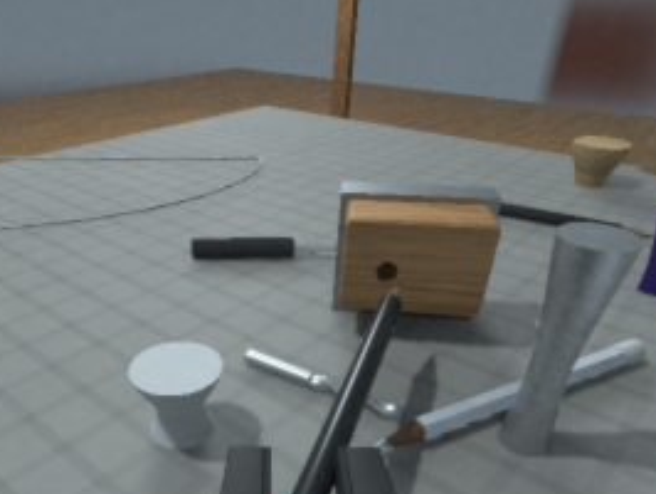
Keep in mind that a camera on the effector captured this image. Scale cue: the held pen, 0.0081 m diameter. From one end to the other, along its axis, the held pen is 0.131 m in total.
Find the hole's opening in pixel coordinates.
x=386, y=272

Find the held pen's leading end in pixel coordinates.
x=399, y=283

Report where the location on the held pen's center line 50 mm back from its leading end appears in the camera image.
x=370, y=353

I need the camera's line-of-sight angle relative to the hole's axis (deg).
25.2 degrees

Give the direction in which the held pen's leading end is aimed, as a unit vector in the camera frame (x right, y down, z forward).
[0.37, -0.55, 0.75]

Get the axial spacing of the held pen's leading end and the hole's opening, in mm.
9 mm

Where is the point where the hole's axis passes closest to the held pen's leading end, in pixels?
x=387, y=282

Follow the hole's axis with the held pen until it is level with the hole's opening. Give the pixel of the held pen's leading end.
x=398, y=272

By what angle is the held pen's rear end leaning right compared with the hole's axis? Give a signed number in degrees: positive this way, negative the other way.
-12.6

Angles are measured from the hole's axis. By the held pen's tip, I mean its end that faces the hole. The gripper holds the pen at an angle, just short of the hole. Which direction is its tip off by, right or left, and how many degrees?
Right, 12.6 degrees

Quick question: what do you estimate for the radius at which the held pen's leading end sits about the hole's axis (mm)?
5 mm
